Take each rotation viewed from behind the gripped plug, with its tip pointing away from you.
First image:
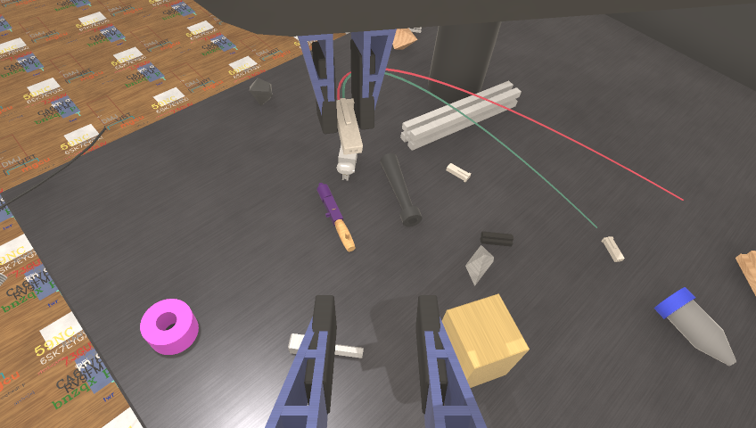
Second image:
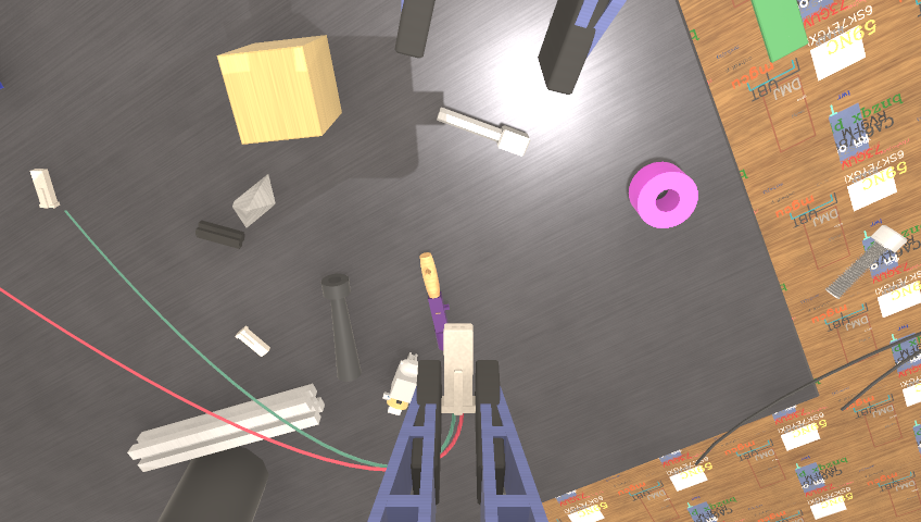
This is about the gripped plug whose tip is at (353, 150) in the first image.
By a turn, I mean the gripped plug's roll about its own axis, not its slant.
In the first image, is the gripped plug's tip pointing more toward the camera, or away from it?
Toward
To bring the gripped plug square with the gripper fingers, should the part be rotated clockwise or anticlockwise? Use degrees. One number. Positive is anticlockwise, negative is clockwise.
0
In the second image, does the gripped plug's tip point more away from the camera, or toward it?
Toward
